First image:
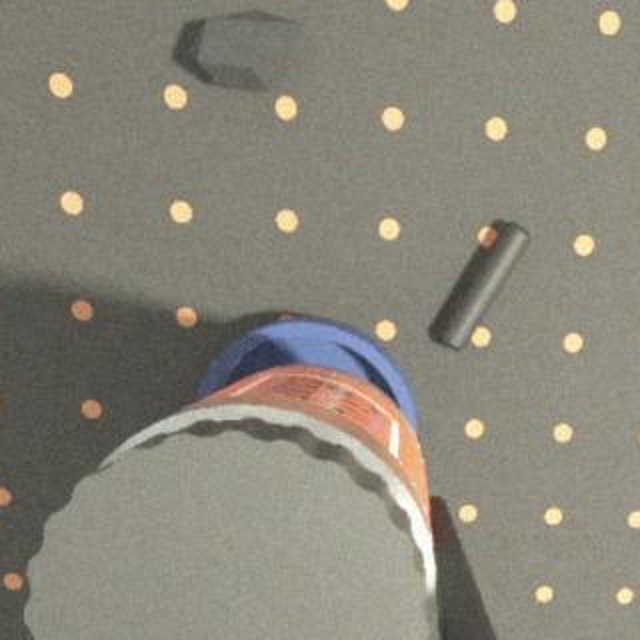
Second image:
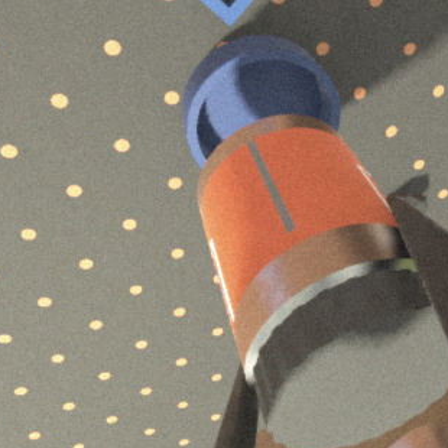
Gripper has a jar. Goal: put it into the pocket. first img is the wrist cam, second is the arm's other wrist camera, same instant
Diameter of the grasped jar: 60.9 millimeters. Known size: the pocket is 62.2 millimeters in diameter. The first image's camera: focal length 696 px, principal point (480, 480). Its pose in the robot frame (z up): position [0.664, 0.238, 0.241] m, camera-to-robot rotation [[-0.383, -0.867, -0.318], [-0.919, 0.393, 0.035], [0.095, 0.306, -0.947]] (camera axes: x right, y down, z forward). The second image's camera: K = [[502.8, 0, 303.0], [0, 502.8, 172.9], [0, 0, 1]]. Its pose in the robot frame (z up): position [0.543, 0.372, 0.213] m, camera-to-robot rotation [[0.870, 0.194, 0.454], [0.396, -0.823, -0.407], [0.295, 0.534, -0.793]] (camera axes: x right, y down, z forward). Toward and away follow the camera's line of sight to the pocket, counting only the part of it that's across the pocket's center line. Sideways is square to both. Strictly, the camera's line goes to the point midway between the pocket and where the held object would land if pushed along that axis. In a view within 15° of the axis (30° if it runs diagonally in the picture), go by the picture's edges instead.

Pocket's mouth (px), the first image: (307, 433)
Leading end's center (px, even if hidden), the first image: (311, 476)
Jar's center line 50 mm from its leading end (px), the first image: (279, 537)
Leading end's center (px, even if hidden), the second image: (275, 181)
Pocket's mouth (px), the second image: (266, 126)
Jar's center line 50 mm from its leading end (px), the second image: (321, 275)
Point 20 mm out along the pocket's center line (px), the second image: (278, 148)
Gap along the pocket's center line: 39 mm
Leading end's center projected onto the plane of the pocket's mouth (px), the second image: (253, 133)
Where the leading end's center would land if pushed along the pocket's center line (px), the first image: (327, 439)

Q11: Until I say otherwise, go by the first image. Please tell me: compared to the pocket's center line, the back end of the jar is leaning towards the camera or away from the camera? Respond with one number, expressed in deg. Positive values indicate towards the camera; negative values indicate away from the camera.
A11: 3

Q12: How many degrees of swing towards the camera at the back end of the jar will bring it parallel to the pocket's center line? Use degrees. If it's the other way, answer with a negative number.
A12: -3

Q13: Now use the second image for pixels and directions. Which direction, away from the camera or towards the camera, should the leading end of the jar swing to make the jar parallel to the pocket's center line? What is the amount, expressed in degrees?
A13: Away, 3°

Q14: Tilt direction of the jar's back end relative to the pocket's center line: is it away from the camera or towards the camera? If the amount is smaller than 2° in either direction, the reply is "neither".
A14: Away
